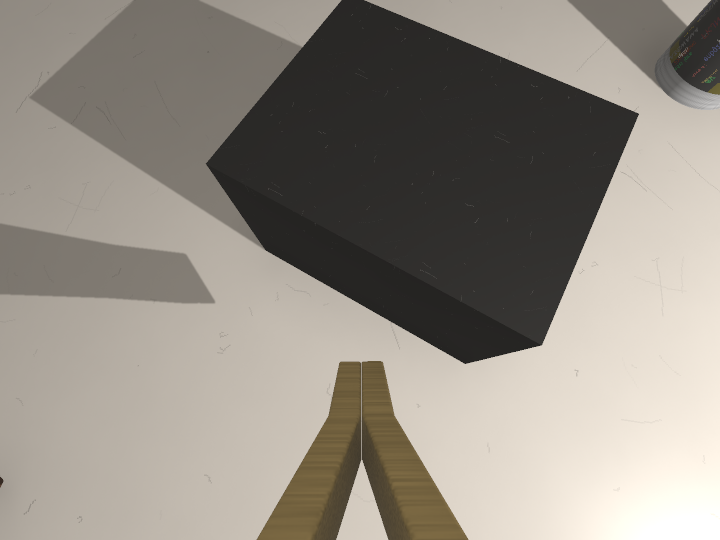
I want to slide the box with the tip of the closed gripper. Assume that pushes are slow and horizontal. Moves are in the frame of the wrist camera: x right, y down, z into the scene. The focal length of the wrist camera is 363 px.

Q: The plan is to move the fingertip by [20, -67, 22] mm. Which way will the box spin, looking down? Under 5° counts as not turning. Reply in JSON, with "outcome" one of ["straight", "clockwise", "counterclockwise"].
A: {"outcome": "straight"}

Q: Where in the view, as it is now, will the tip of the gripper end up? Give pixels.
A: [402, 226]

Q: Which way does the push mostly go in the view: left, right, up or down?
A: up

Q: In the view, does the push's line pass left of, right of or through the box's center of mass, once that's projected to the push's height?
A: Through it
